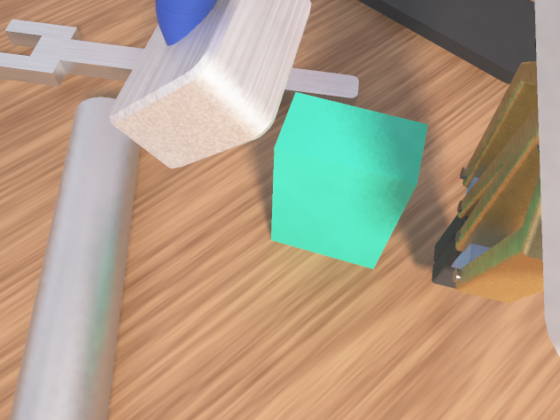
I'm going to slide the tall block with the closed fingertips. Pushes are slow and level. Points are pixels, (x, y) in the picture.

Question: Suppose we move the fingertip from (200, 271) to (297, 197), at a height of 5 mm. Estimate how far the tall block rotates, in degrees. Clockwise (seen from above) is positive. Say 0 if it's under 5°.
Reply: 30

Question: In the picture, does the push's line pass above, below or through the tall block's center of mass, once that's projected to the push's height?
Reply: Above it

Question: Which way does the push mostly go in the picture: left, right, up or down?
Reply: right
